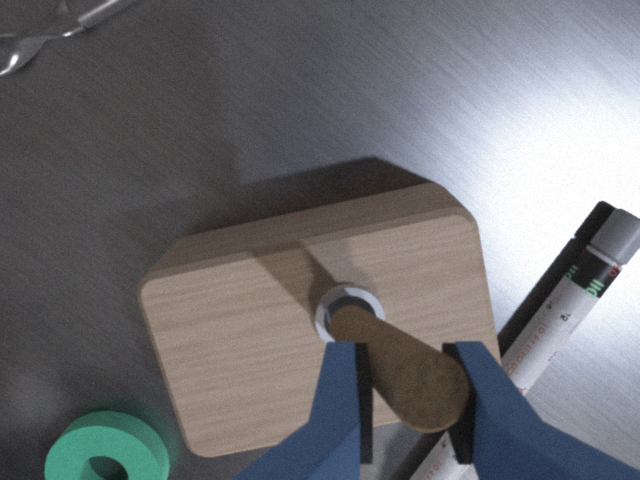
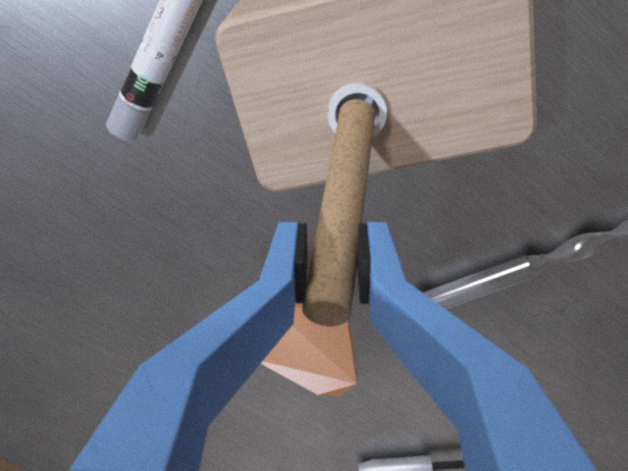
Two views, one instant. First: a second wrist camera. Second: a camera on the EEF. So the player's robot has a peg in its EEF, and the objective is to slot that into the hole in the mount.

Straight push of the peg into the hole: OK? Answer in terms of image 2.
No. Swing the peg's rear end 9° to the right and 16° toward the viewer, pivoting on its leading end. Then slide it straight in.
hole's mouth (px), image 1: [350, 320]
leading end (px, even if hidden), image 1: [350, 326]
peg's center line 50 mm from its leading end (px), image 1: [396, 364]
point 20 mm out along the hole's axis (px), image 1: [352, 358]
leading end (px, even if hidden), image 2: [357, 113]
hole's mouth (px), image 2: [357, 114]
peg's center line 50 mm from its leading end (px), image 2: [336, 245]
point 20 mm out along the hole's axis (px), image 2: [360, 141]
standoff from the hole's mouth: 2 mm
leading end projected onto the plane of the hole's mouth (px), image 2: [357, 111]
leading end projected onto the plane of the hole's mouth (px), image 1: [350, 323]
